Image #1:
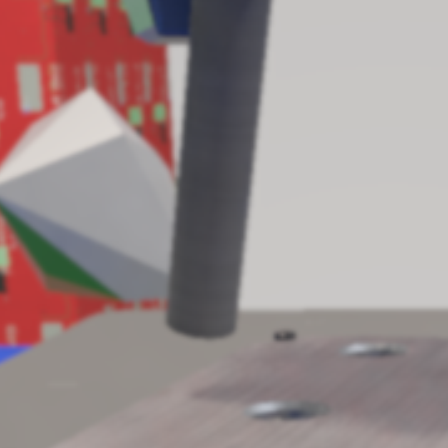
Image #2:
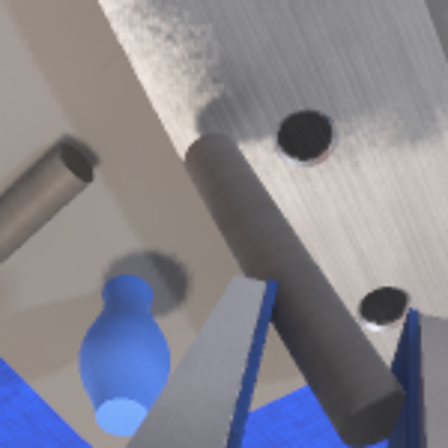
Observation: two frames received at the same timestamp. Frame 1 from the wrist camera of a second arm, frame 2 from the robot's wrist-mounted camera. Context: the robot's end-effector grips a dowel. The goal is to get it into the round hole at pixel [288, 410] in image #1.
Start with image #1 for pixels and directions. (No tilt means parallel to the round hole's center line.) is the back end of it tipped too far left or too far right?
right
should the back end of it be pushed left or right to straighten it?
left
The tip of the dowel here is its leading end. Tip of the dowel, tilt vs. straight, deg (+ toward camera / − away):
-14°
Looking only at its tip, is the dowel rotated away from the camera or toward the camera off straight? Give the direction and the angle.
Away from the camera, 14°
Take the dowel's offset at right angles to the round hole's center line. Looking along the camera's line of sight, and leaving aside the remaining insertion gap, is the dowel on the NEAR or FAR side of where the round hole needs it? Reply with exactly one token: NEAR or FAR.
FAR
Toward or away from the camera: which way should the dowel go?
Toward the camera
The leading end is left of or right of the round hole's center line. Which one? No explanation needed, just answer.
left
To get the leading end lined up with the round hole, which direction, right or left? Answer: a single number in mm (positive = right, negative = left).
14.7
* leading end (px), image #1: [200, 324]
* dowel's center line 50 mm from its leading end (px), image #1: [227, 45]
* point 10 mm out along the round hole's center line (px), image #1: [285, 353]
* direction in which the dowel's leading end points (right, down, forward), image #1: [-0.15, 0.85, 0.50]
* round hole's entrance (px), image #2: [305, 139]
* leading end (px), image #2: [211, 157]
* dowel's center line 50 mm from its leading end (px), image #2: [297, 297]
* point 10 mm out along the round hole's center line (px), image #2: [311, 159]
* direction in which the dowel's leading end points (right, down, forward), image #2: [-0.39, -0.41, 0.83]
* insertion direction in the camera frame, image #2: [-0.12, -0.36, 0.92]
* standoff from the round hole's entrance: 12.7 mm
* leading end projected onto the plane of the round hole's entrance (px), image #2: [209, 131]
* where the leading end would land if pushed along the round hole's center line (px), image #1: [205, 393]
